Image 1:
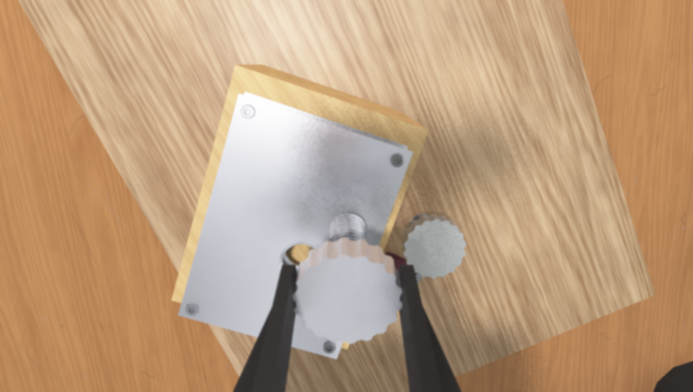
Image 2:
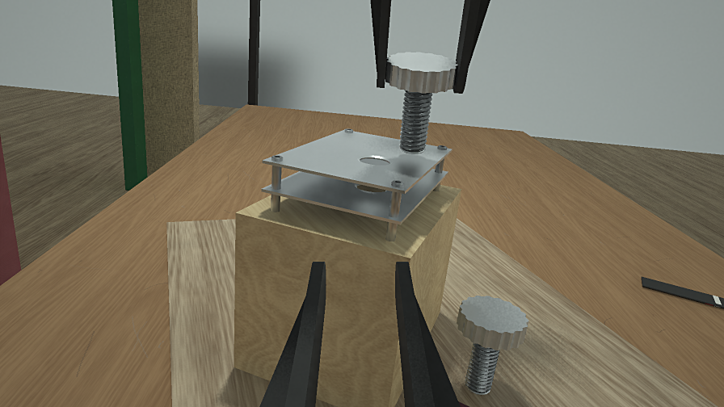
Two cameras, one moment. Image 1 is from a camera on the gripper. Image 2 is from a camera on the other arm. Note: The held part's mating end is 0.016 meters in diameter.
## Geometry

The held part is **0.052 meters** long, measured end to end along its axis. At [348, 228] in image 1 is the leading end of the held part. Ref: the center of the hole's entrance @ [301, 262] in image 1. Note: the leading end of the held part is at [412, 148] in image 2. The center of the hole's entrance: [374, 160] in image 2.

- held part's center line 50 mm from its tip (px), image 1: [347, 298]
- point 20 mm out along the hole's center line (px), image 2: [378, 124]
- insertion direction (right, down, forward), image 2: [-0.10, 0.94, 0.34]
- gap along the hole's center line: 4.7 mm
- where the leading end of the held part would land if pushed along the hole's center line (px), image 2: [411, 156]
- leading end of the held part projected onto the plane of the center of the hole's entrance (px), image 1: [347, 225]
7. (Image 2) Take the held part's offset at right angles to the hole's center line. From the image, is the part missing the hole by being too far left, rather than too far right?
No
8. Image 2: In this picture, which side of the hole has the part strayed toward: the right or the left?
It has strayed toward the right.
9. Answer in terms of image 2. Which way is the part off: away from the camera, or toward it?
away
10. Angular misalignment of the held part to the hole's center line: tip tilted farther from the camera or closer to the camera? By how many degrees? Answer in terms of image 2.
farther, 12 deg
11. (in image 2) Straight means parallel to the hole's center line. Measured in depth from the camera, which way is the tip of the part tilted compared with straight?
Away from the camera
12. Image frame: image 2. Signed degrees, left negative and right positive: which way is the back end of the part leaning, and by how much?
-2°
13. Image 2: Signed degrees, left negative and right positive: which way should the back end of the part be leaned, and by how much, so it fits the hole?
+2°
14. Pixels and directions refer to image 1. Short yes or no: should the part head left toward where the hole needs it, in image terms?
Yes
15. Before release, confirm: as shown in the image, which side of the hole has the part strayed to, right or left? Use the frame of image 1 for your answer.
Right
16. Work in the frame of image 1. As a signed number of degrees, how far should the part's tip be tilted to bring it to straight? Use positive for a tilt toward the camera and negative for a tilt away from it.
-12°
